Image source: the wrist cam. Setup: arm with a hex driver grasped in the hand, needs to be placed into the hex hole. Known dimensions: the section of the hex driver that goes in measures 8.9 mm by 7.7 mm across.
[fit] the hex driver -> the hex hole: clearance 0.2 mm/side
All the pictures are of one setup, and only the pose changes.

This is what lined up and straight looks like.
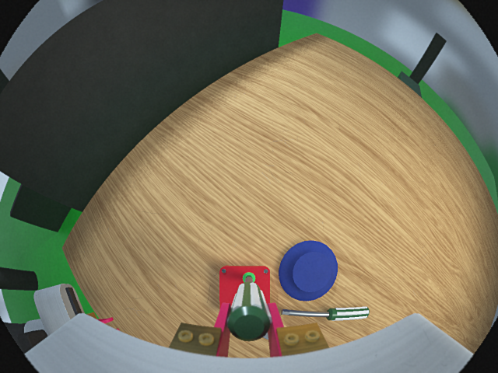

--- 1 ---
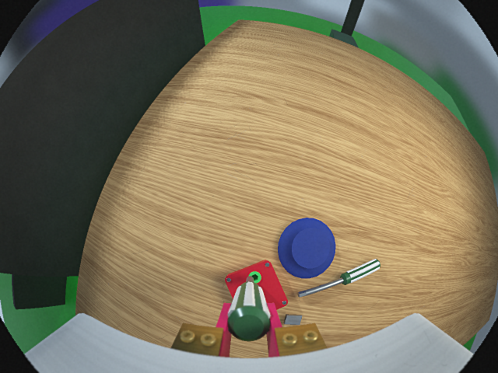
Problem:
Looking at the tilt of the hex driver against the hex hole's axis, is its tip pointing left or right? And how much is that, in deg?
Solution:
Right, 1.1°
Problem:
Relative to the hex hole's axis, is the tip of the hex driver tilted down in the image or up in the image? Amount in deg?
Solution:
Down, 1.4°
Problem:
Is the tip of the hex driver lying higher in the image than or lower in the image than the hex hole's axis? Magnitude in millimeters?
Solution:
Lower, 1 mm
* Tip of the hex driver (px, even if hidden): [249, 278]

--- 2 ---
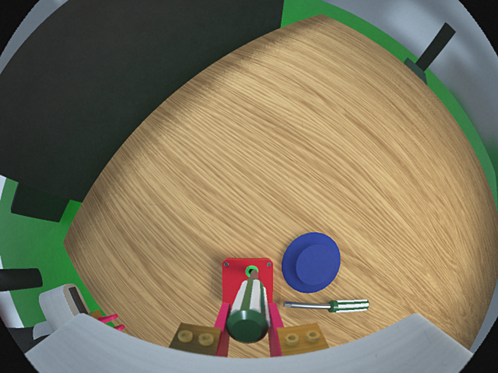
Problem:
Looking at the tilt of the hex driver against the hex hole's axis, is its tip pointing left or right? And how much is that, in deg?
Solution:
Right, 3.1°
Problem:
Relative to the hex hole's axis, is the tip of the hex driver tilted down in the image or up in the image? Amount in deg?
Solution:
Down, 2.3°
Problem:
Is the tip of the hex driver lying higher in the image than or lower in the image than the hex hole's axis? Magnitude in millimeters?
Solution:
0 mm
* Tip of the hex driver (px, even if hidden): [254, 272]

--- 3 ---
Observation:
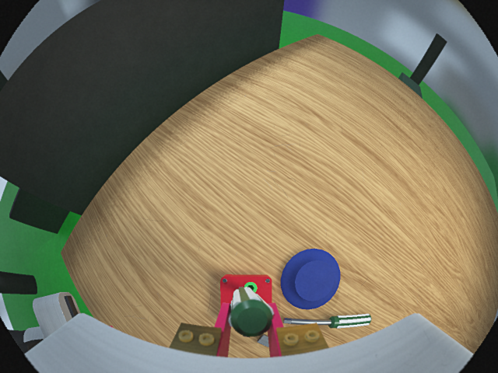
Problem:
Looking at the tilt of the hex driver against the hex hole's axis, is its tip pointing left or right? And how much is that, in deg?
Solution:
Left, 4.3°
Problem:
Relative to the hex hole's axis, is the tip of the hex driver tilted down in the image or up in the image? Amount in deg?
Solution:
Down, 6.5°
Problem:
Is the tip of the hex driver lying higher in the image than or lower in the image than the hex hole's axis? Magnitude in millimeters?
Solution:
Lower, 2 mm
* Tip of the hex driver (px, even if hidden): [241, 289]

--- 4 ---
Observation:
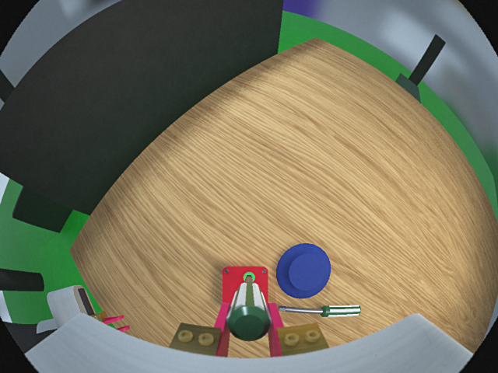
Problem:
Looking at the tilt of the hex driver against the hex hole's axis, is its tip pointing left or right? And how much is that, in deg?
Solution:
0.0°
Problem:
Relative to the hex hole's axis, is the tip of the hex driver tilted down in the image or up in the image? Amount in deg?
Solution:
0.0°
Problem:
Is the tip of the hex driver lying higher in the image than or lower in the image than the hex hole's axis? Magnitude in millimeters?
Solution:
Higher, 3 mm
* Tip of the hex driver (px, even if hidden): [248, 279]

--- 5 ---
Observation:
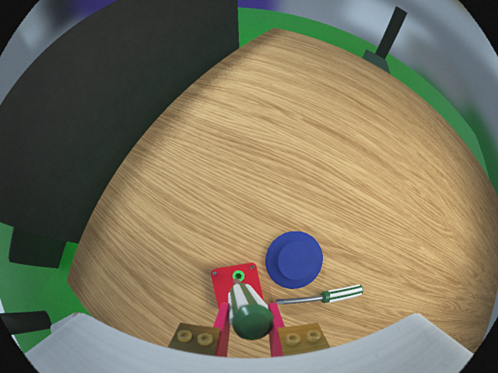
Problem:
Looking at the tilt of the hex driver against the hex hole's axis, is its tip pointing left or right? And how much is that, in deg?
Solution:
Left, 7.1°
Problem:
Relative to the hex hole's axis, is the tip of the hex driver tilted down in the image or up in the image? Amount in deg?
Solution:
Down, 1.7°
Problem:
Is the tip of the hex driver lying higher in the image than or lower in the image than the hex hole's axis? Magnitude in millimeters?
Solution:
Lower, 3 mm
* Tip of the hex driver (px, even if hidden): [236, 281]
